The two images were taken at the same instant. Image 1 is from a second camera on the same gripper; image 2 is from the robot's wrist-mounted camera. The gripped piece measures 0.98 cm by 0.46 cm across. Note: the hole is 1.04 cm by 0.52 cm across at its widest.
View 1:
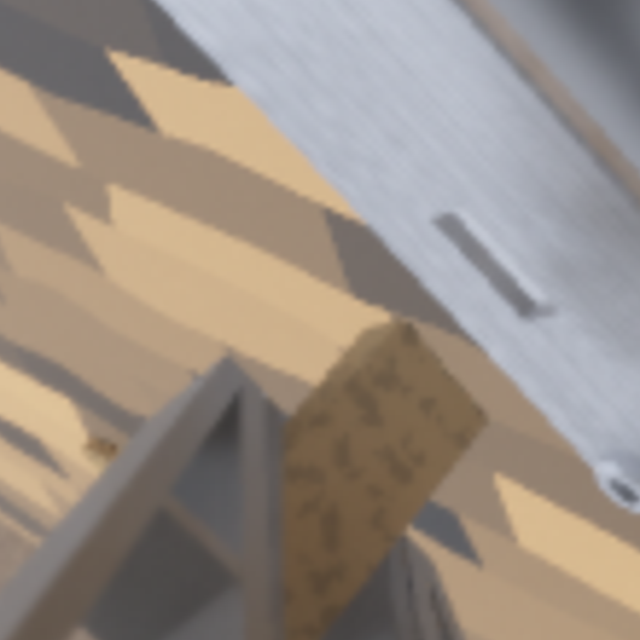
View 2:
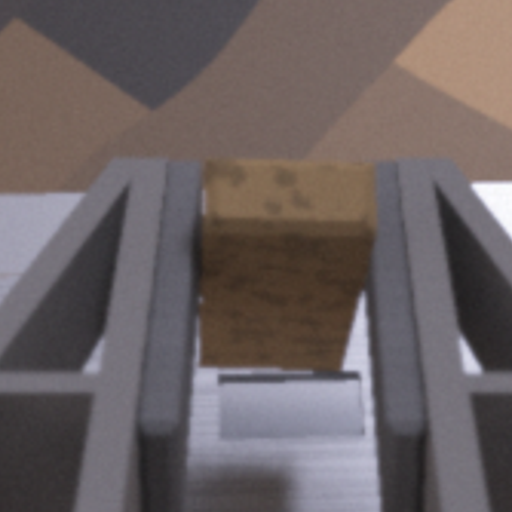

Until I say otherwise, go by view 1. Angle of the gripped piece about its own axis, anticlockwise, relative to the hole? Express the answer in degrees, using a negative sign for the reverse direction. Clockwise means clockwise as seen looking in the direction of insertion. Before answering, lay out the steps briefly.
Across its leading end, its midline runs from (394, 324) to (468, 411)
Matched to the hole, that would run from (392, 324) to (469, 411)
So it's rolled about 2° clockwise
So: -2

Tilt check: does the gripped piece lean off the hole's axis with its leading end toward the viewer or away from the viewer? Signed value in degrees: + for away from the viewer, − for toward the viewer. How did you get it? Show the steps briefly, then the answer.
Leading end at (431, 368)
10 mm back along its center line: (350, 468)
If it were straight, that would be at (344, 472)
The difference has a component of 6.2 px toward the viewer
At about 4.55 px/mm, that's 6.2 / 4.55 = 1.4 mm
Its back end leans asin(1.4 / 10) = 8° that way, so its leading end points away from the viewer
So: 8

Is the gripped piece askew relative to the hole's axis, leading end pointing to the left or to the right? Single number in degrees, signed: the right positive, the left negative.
-1

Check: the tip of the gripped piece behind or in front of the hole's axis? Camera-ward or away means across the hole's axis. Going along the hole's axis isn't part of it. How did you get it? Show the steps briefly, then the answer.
View 1: leading end at (431, 368), hole at (495, 266)
View 2: leading end at (270, 341), hole at (290, 404)
Let g be the gap along the axis, d the offset away from view 1's camera, and s the offset to the right in view 1
s ≈ 1.2 mm
In view 1 it looks 8.4 mm out along the axis: 0.9 g + 0.43 d = 8.4
In view 2 it looks 4.3 mm out along the axis: 0.41 g + 0.84 d - 0.36 s = 4.3
Solving: g = 8.7 mm, d = 1.4 mm
So: behind
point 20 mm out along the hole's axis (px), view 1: (322, 471)
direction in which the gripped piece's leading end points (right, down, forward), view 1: [0.57, -0.70, 0.44]
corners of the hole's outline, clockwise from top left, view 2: (218, 374), (360, 370), (364, 436), (219, 439)
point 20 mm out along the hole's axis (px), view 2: (297, 276)
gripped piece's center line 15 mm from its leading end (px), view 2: (280, 265)
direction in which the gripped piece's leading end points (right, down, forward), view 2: [-0.05, 0.34, 0.94]
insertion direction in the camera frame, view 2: [-0.02, 0.47, 0.88]
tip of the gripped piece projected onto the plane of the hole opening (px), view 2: (268, 392)
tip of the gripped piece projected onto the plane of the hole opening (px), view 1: (502, 283)
